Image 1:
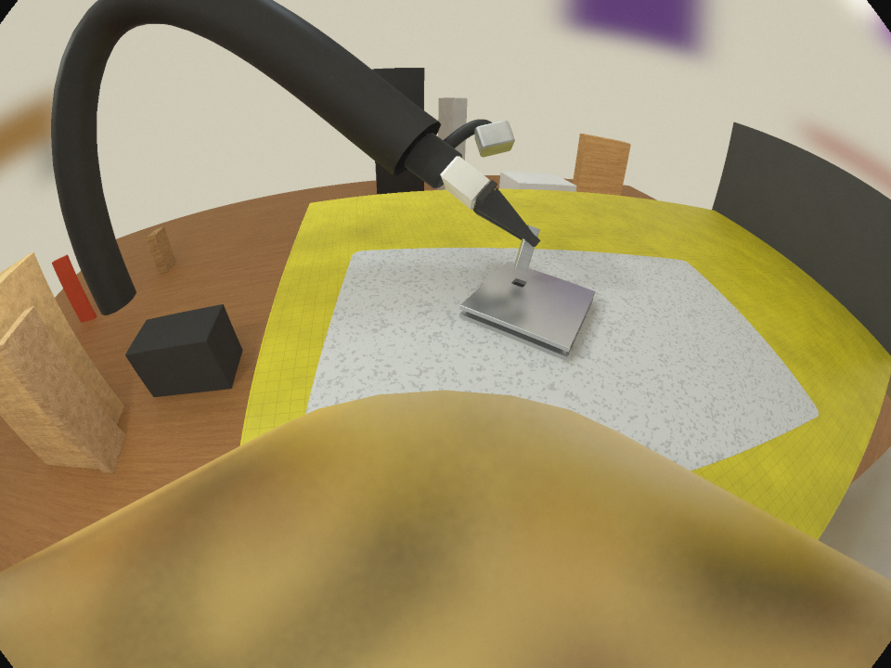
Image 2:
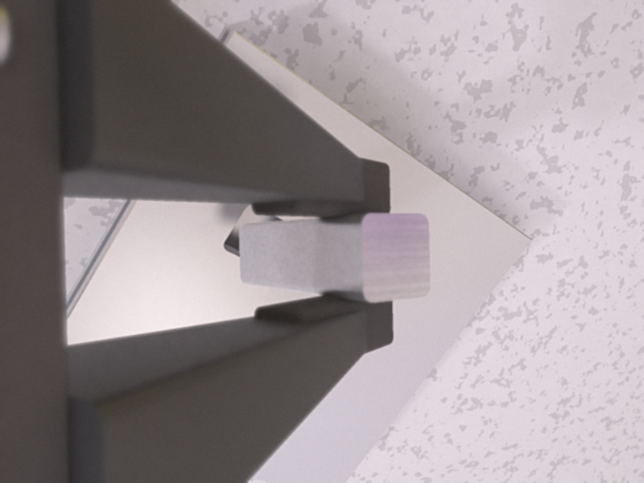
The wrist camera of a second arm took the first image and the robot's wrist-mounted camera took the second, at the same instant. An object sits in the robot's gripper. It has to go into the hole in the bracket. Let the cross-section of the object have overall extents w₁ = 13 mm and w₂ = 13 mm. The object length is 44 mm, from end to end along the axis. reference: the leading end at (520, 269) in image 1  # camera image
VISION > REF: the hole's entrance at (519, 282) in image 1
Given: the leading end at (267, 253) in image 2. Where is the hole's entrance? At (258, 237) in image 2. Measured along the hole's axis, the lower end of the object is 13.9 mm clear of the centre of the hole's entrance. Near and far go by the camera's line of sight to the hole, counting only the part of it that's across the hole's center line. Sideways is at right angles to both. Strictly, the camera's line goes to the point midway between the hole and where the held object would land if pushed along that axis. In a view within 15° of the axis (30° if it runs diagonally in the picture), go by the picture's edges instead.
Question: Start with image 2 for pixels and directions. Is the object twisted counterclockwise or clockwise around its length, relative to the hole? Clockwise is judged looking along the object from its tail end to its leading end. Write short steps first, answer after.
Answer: Across its leading end, its midline runs from (266, 223) to (268, 282)
Matched to the hole, that would run from (278, 226) to (256, 280)
So it's rolled about 26° counterclockwise
So: counterclockwise
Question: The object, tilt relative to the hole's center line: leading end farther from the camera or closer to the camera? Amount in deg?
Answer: farther, 16°
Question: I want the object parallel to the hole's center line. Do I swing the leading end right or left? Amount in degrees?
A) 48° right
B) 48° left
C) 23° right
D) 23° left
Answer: C
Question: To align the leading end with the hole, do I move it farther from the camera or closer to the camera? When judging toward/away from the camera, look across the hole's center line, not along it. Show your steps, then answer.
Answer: Image 2: leading end at (267, 253), hole at (258, 237)
Image 1: leading end at (520, 269), hole at (519, 282)
Let g be the gap along the axis, d the offset away from image 2's camera, and s the offset to the right in image 2
s ≈ 0.2 mm
In image 2 it looks 4.0 mm out along the axis: 0.45 g + 0.89 d = 4.0
In image 1 it looks 13.0 mm out along the axis: 0.87 g - 0.38 d + 0.32 s = 13.0
Solving: g = 13.8 mm, d = -2.5 mm
So: farther
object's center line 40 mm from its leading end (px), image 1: (531, 231)
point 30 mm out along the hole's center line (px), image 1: (523, 256)
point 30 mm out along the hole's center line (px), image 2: (289, 298)
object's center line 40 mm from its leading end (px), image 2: (380, 256)
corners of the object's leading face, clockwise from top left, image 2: (238, 223), (292, 223), (294, 281), (240, 284)
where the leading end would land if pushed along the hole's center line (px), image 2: (254, 228)
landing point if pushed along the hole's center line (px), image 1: (518, 281)
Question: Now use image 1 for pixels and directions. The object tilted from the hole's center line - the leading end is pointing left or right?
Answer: left
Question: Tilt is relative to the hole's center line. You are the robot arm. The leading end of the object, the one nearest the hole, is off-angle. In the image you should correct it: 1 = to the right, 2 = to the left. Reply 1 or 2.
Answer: 1
